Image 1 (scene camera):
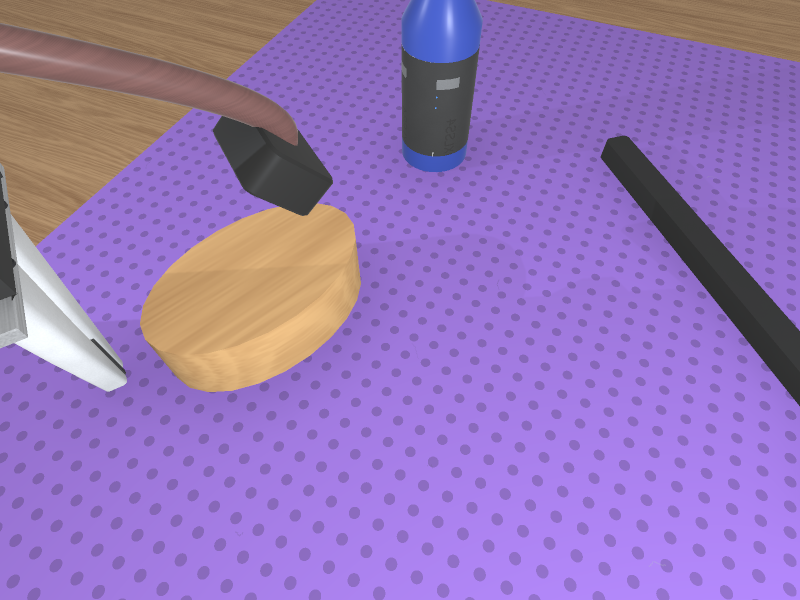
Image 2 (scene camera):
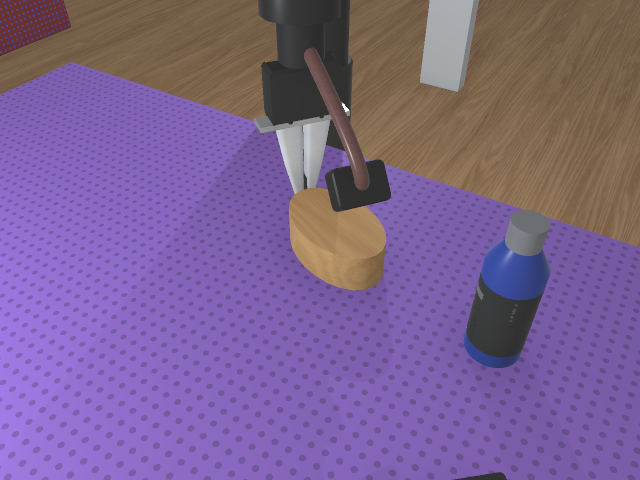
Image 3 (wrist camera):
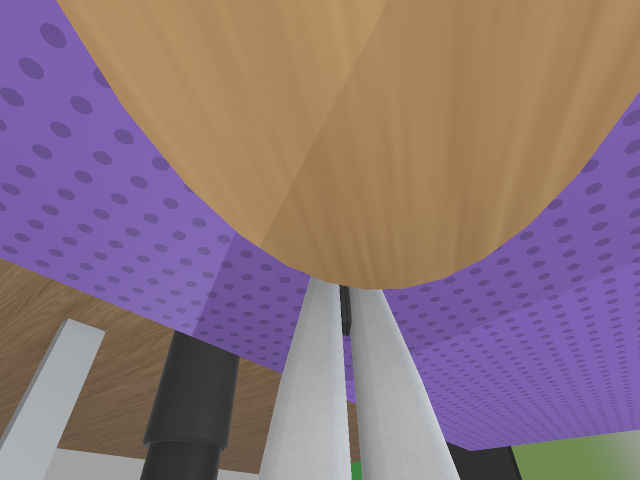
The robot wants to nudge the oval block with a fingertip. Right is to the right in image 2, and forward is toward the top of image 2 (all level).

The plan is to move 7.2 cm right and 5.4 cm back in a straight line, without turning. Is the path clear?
No
